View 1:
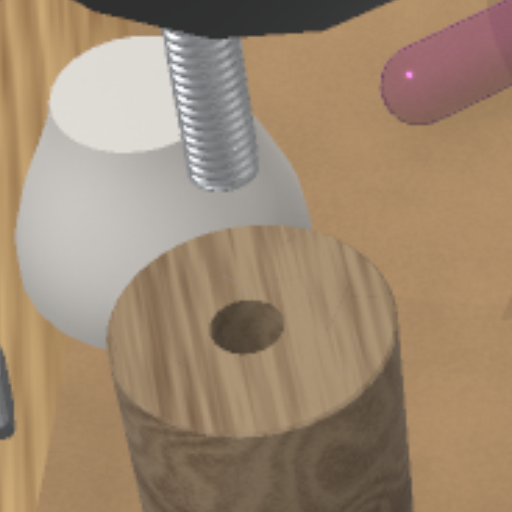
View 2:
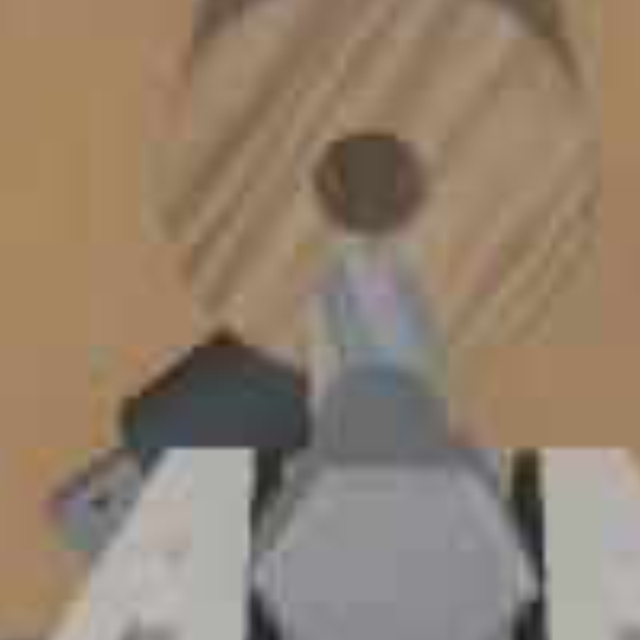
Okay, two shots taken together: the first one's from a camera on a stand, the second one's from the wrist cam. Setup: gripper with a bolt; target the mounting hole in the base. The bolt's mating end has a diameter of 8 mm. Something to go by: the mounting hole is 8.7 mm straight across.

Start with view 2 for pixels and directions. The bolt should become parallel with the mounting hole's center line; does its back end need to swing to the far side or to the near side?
Far side
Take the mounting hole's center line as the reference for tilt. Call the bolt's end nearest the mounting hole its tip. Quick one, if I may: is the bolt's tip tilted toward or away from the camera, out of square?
Away
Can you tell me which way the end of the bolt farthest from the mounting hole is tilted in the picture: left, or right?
Right
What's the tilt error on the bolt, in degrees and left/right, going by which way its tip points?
2° left
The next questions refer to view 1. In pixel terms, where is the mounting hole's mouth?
(246, 326)
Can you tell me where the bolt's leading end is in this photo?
(223, 170)
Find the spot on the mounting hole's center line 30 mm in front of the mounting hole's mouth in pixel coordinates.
(215, 126)
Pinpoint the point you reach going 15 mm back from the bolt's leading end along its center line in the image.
(204, 52)
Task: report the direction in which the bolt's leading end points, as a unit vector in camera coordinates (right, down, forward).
[0.08, 0.66, 0.75]
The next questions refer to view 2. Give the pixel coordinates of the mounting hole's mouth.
(369, 183)
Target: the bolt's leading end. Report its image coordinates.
(367, 304)
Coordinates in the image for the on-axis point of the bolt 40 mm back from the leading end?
(392, 556)
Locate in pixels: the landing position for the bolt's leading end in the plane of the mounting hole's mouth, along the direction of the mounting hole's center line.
(370, 184)
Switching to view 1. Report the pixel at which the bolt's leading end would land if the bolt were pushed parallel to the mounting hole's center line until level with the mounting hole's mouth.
(247, 326)
